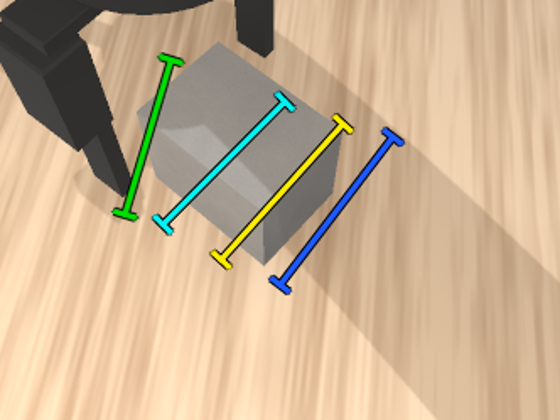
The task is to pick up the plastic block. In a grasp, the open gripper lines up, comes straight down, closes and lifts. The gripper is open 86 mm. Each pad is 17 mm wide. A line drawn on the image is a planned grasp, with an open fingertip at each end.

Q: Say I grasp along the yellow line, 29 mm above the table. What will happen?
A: It's held firmly, and lifts cleanly.
